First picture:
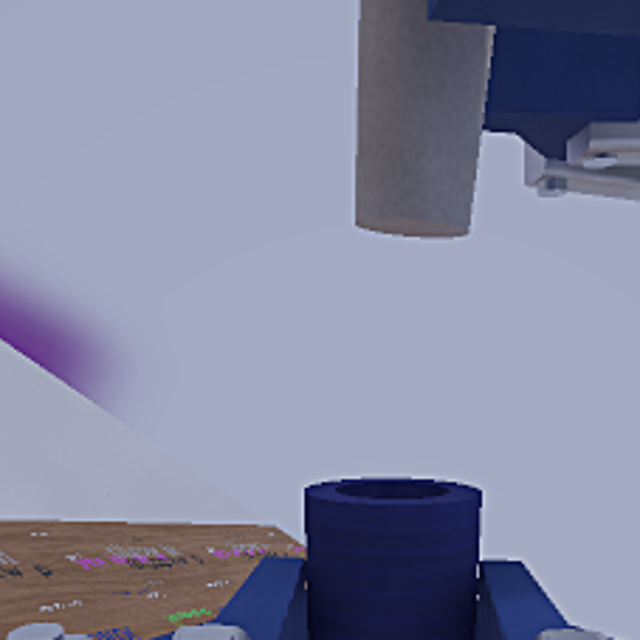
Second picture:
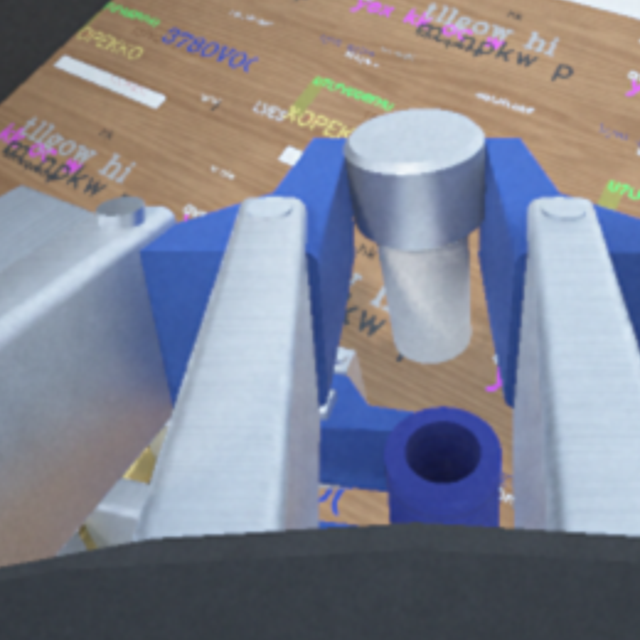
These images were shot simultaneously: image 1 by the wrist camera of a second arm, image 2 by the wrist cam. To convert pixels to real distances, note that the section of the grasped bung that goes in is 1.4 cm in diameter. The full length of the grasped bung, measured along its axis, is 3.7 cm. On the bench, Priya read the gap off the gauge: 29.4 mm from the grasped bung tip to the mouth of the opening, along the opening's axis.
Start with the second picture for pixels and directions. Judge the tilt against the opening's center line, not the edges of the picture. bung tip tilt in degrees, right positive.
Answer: 3
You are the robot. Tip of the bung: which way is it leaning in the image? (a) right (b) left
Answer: a
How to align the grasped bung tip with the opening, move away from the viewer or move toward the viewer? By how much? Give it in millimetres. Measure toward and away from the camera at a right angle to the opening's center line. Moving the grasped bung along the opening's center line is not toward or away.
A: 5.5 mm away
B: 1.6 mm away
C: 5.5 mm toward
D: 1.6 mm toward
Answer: B
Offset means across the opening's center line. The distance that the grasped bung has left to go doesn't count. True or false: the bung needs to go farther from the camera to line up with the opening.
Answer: True
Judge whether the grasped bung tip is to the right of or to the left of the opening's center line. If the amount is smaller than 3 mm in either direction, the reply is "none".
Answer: none
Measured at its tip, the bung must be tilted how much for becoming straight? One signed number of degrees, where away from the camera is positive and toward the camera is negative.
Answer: -3°
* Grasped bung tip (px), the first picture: x=411, y=228
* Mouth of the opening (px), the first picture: x=393, y=489
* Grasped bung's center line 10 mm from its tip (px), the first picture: x=419, y=124
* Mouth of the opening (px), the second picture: x=442, y=450
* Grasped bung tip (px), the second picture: x=432, y=334
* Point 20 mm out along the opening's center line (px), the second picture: x=441, y=370
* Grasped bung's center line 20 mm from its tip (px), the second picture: x=422, y=235
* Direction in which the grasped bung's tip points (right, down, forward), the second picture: [0.08, 0.86, 0.50]
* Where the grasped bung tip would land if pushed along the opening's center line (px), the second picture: x=435, y=457
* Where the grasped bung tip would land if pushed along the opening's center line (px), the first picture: x=407, y=491
